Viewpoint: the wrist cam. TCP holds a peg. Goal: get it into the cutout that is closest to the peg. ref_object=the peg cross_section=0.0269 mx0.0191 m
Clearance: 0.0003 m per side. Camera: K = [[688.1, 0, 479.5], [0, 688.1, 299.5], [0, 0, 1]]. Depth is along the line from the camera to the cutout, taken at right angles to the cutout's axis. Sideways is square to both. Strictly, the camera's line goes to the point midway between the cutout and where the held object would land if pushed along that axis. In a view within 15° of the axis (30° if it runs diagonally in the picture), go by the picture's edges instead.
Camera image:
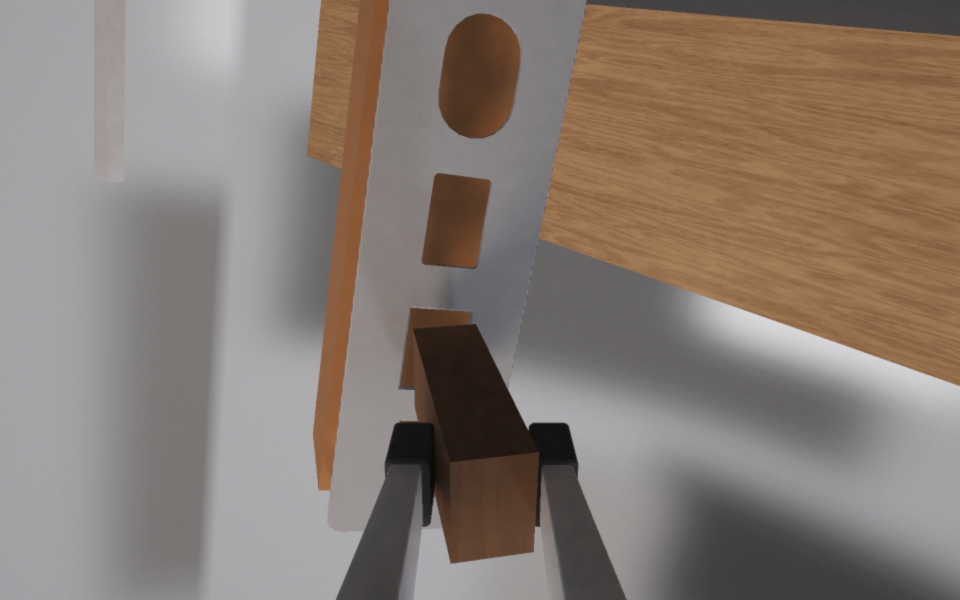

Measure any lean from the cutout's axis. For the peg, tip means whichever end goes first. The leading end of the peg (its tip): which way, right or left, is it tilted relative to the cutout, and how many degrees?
Right, 4.2°

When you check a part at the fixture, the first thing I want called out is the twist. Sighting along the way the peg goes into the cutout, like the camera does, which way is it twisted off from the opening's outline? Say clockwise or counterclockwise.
counterclockwise

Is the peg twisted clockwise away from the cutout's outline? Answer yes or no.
No
